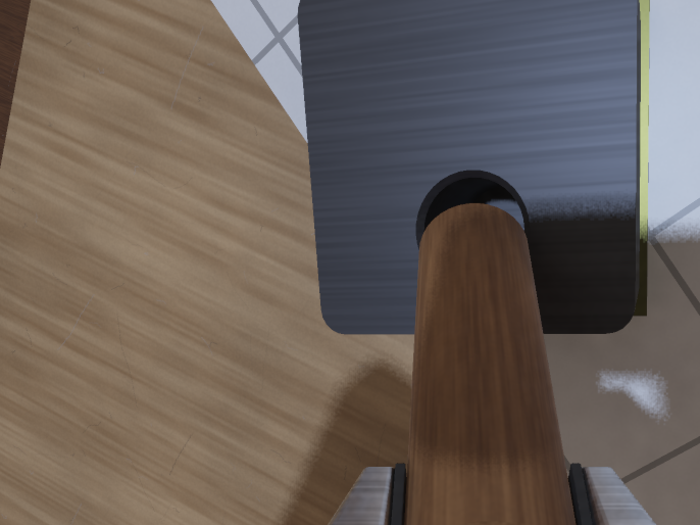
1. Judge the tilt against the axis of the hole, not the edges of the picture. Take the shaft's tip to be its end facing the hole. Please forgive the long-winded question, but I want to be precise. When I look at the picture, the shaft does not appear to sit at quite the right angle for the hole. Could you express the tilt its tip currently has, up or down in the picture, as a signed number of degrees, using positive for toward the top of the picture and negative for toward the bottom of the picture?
+30°

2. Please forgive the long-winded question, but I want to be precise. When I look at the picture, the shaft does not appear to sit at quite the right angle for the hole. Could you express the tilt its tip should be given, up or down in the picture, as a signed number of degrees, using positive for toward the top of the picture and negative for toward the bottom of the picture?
-30°

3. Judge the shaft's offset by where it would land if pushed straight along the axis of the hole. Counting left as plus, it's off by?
-3 mm

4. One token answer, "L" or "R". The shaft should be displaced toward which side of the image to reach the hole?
L

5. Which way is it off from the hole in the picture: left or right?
Right

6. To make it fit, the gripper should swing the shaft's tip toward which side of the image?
Right

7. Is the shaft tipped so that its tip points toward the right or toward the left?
Its tip points toward the left.

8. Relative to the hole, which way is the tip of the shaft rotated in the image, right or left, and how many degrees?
Left, 14 degrees

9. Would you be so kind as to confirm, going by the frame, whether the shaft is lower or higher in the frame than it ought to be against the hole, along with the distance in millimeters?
Lower, 4 mm

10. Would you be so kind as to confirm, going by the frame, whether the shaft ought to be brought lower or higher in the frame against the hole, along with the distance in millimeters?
Higher, 4 mm
